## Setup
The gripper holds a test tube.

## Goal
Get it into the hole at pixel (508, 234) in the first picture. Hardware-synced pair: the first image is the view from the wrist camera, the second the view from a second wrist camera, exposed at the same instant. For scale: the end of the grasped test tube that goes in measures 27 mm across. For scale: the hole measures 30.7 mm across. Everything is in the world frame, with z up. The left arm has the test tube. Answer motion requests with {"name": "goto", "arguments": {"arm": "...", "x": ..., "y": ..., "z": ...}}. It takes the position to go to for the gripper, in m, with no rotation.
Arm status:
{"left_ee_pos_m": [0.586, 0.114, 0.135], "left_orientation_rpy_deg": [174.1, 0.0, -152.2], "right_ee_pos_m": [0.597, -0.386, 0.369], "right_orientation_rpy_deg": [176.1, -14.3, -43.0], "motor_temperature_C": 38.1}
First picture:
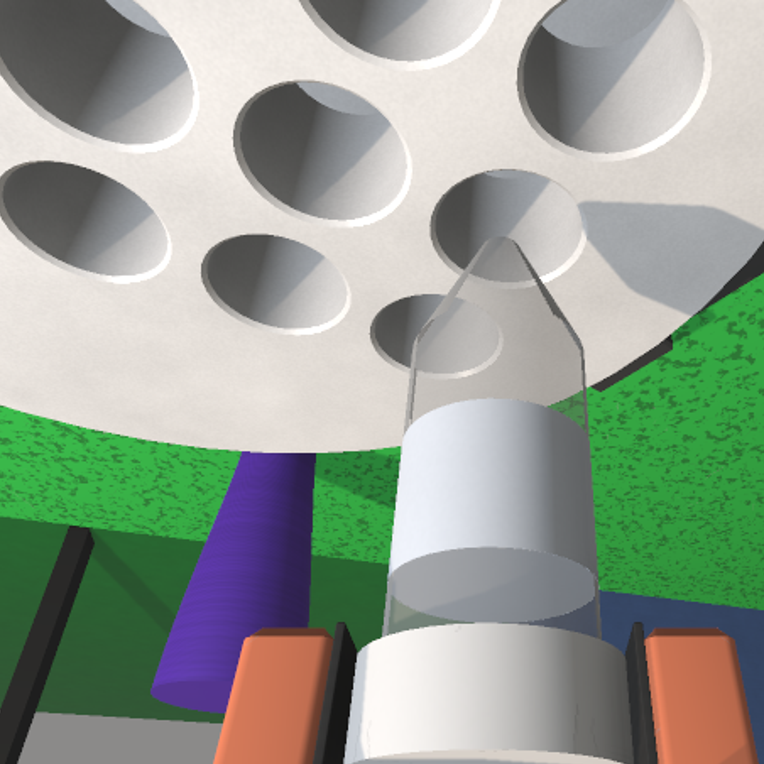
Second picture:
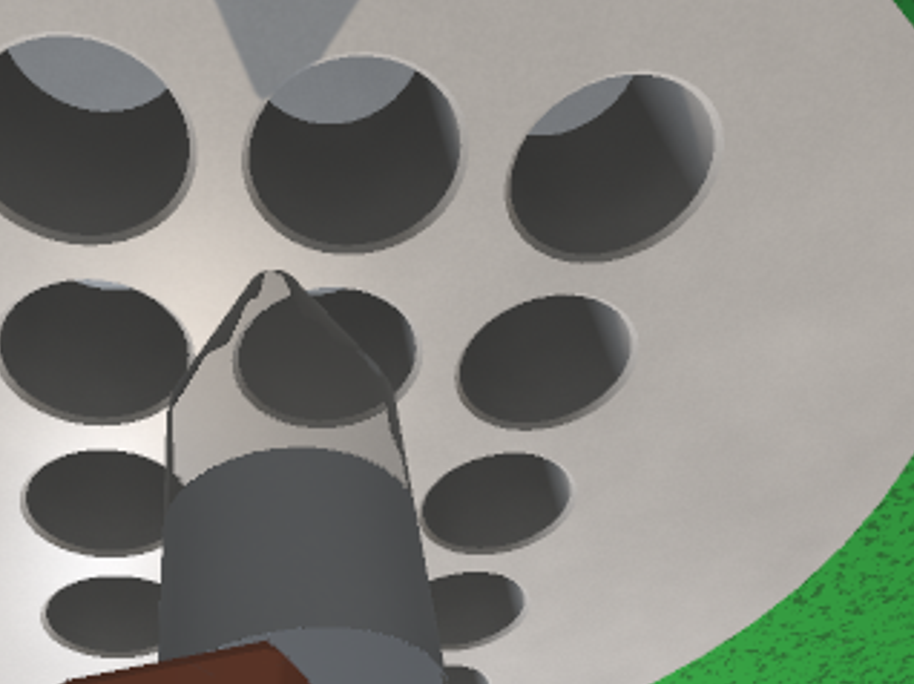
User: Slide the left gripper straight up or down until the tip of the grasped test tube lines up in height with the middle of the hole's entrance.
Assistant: {"name": "goto", "arguments": {"arm": "left", "x": 0.586, "y": 0.114, "z": 0.115}}
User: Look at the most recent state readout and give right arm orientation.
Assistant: [176.1, -14.3, -43.0]
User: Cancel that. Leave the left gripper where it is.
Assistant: {"name": "goto", "arguments": {"arm": "left", "x": 0.586, "y": 0.114, "z": 0.135}}
